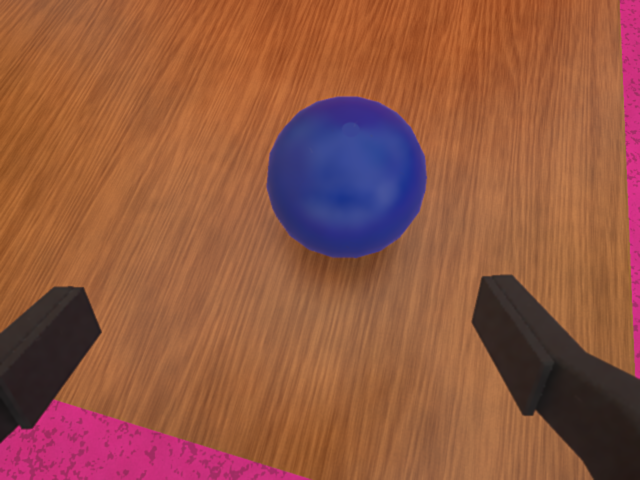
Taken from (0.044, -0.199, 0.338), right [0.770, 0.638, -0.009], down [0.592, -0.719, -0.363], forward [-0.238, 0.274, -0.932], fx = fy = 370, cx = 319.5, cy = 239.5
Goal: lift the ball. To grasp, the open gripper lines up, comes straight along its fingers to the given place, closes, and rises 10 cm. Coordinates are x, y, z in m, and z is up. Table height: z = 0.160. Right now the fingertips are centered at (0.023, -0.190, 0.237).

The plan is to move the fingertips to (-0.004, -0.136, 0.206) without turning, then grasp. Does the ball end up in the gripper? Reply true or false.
true
